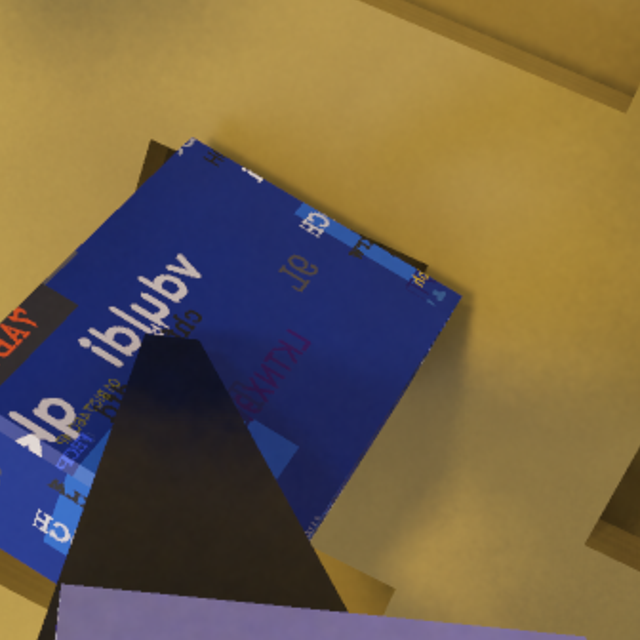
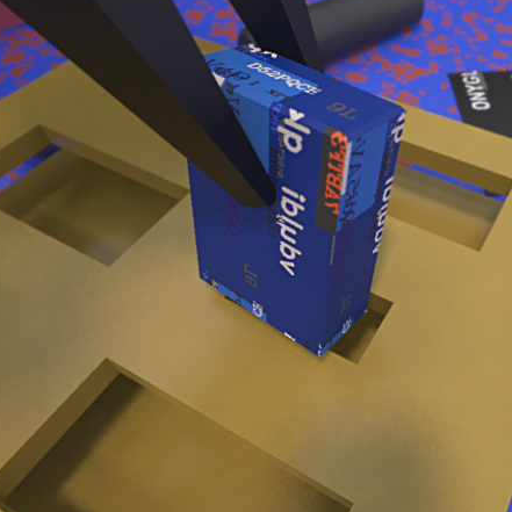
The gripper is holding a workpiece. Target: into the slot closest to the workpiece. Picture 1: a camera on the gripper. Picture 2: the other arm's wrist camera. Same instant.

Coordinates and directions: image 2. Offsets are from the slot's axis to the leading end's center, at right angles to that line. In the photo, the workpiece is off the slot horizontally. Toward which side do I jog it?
The right side
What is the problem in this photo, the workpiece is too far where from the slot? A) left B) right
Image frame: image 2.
A
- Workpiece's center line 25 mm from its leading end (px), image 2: (286, 214)
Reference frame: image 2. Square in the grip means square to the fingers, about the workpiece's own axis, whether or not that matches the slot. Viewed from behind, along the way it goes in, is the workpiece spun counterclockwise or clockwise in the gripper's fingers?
clockwise
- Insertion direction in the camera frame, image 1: [0.37, -0.43, 0.82]
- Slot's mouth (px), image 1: (263, 267)
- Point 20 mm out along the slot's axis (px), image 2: (300, 249)
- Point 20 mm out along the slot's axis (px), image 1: (203, 322)
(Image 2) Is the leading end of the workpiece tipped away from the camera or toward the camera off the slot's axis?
Toward
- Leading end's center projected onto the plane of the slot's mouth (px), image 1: (308, 260)
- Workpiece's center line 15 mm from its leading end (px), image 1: (250, 332)
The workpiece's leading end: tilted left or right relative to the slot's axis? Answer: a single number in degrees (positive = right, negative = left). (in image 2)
-11
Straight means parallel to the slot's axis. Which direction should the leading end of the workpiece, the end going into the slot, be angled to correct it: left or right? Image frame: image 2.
right
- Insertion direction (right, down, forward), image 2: [-0.02, 0.62, 0.78]
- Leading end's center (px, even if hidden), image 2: (282, 297)
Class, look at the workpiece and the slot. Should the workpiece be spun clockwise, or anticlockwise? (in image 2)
anticlockwise
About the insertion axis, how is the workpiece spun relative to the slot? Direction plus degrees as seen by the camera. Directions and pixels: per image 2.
CW 6°
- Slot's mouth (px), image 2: (308, 300)
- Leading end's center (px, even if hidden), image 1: (303, 266)
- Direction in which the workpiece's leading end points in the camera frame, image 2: [-0.15, 0.76, 0.63]
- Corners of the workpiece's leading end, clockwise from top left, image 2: (205, 280), (252, 249), (360, 314), (319, 355)
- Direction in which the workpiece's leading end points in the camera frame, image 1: [0.45, -0.60, 0.66]
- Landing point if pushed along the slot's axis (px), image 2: (283, 302)
